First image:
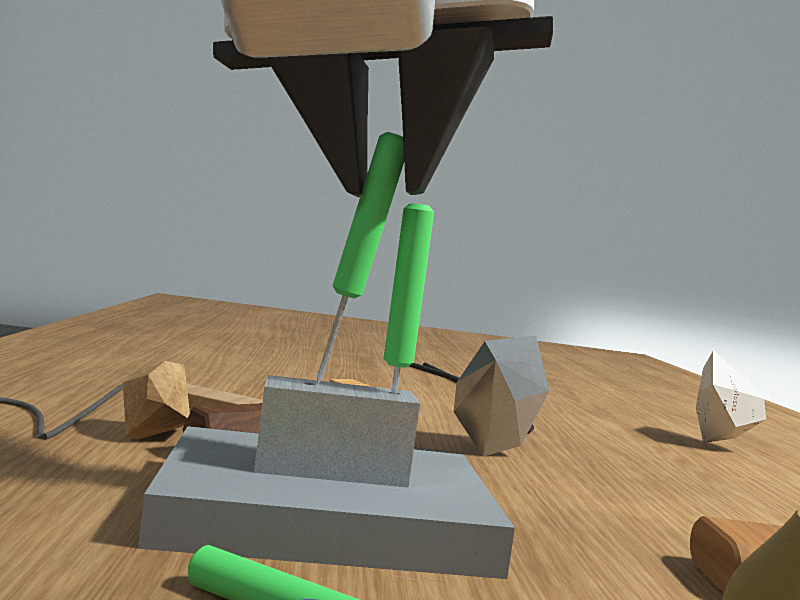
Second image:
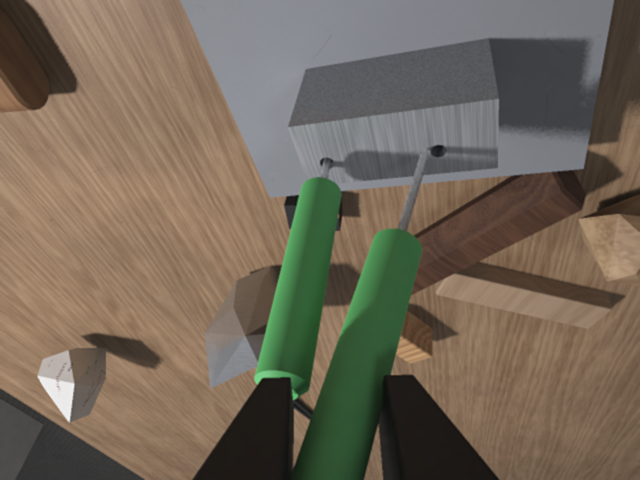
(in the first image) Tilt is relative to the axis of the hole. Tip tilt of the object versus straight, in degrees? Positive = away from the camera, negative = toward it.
+2.6°
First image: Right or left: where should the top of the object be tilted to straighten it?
left
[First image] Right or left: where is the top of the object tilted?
right
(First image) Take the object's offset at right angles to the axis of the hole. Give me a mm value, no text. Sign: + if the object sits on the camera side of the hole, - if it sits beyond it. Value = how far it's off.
1.2
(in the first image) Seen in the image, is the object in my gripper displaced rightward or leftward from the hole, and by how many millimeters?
Rightward, 3.1 mm
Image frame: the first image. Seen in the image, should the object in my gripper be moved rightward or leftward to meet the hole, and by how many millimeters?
Leftward, 3.1 mm
